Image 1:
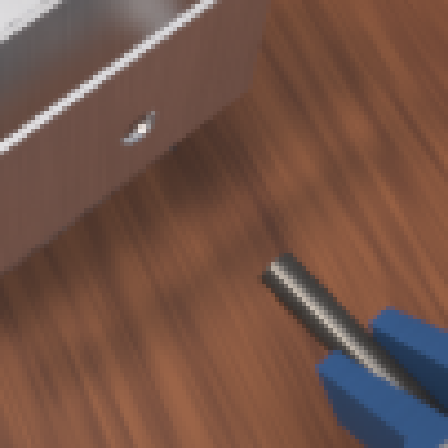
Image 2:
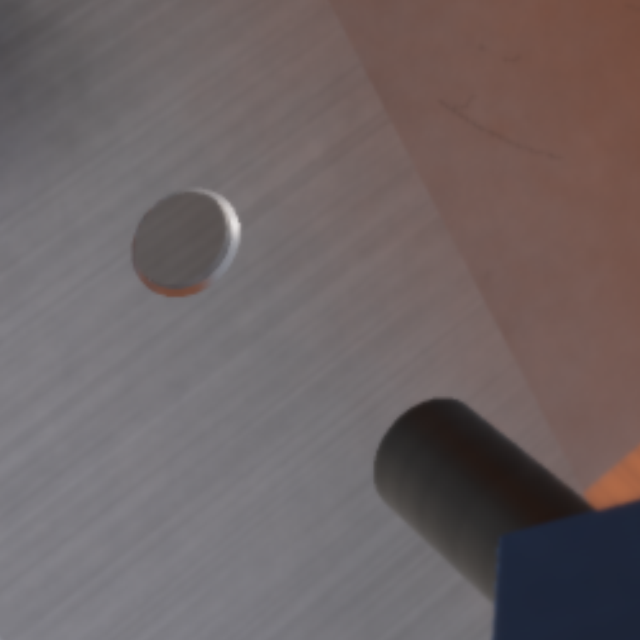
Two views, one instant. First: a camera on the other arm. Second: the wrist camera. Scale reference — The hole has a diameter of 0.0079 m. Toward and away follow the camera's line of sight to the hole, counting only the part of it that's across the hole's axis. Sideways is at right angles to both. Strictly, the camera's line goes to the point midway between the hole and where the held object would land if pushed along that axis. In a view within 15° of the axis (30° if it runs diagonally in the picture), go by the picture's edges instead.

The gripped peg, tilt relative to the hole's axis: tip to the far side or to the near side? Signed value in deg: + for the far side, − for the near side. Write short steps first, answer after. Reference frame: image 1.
If it were straight, the gripped peg would be seen about 78° from end-on
It's seen about 78° from end-on
Its back end leans 78 - 78 = 0°
Answer: 0

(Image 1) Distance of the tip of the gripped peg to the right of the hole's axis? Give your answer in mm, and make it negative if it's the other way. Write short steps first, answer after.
Tip at [274, 266], hole at [139, 128]
Gap along the axis ≈ 37.0 mm
Pushed straight in, it lands at [139, 128]
Its miss has a component of 0.1 px right
Scale that way ≈ 5.19 px/mm
Offset = 0.1 / 5.19 = 0.0 mm
Answer: 0.0

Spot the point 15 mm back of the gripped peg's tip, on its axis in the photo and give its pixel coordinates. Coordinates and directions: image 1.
[334, 328]

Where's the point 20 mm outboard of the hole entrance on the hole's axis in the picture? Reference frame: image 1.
[210, 200]

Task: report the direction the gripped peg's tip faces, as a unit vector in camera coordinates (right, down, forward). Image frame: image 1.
[-0.61, -0.67, 0.43]

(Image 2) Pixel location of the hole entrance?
[186, 243]

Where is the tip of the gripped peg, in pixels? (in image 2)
[428, 456]

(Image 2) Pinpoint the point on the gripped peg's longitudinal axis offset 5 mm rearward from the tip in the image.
[471, 493]

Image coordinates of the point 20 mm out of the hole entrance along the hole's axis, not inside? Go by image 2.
[303, 345]

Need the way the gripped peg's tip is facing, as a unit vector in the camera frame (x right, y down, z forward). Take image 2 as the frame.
[-0.55, -0.26, 0.79]

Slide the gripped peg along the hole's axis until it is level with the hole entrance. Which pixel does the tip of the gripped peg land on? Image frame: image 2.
[186, 243]
